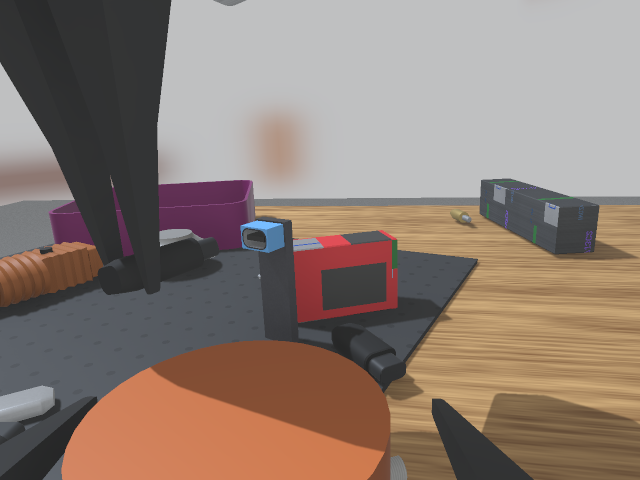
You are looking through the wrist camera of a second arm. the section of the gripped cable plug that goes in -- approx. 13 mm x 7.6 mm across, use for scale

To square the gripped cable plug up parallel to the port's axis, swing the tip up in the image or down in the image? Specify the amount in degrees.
0 deg

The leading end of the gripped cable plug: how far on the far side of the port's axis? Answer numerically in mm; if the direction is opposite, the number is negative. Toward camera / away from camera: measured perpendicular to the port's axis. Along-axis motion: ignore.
-5.1

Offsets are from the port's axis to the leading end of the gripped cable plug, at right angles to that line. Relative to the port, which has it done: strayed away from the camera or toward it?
toward

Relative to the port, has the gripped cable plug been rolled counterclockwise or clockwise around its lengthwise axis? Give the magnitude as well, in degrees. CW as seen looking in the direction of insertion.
counterclockwise, 17 deg

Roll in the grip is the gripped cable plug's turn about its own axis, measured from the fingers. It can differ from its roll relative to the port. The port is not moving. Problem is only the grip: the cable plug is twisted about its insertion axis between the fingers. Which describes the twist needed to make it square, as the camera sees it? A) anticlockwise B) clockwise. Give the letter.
B

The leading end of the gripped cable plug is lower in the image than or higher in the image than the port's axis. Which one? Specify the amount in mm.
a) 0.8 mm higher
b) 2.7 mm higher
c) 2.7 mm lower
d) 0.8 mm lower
b

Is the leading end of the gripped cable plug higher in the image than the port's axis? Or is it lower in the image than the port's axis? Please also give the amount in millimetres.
higher, 2.7 mm
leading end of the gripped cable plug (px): [208, 247]
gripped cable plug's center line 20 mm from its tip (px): [165, 262]
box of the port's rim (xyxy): [243, 229, 265, 248]
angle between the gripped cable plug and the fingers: 90 deg
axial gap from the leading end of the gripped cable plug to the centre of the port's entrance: 30.0 mm
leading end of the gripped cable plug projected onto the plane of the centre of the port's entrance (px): [259, 230]
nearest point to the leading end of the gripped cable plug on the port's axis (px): [202, 257]
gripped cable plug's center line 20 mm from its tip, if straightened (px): [165, 262]
